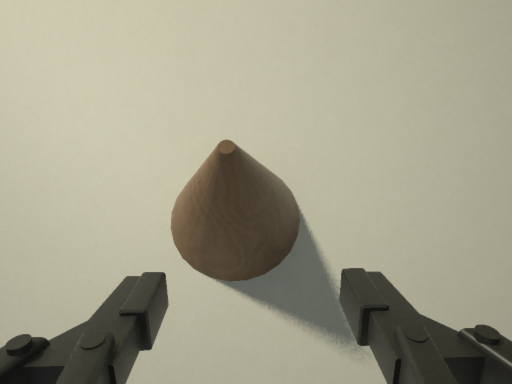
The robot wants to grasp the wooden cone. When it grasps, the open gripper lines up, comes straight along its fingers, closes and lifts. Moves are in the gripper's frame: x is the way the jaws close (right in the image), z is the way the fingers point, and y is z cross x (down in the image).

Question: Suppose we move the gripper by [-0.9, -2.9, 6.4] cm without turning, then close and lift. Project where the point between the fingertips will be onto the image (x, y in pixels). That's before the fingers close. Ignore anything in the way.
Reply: [233, 154]

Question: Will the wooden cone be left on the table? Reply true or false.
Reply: true

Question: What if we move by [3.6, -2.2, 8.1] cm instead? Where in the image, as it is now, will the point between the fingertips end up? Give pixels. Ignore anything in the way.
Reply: [320, 161]

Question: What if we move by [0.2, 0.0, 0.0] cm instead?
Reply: [259, 287]

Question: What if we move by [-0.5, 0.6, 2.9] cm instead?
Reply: [241, 260]

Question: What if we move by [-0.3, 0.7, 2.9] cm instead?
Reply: [245, 260]

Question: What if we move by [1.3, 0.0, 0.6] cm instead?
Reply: [293, 275]
